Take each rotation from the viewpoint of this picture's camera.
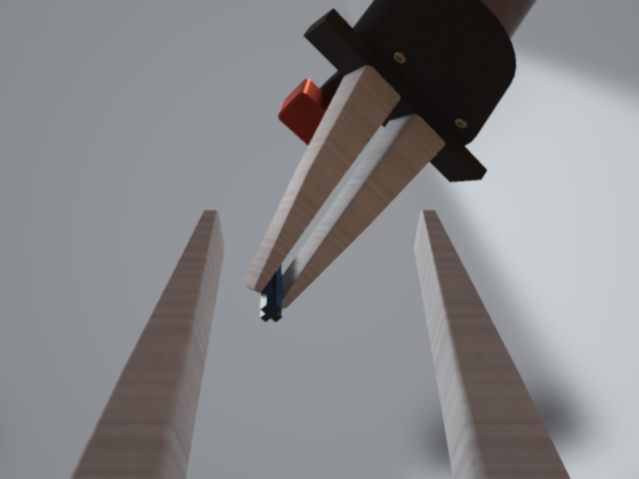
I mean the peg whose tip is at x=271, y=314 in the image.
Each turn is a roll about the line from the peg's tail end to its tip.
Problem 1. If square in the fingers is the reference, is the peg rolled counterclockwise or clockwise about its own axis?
Clockwise
